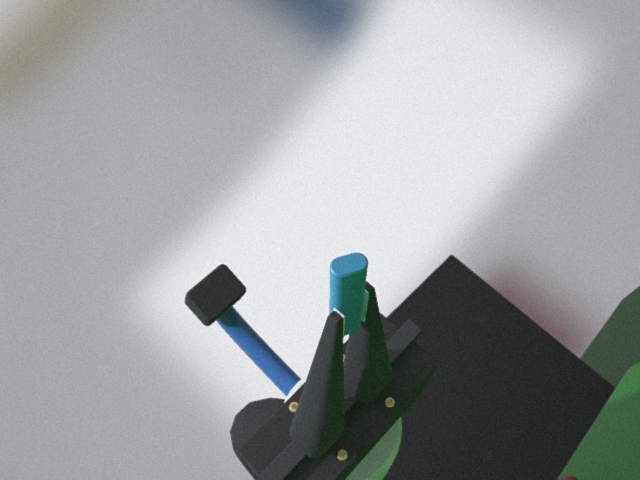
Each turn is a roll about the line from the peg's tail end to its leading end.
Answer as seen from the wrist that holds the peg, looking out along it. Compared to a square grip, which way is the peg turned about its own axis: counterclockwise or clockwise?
Counterclockwise
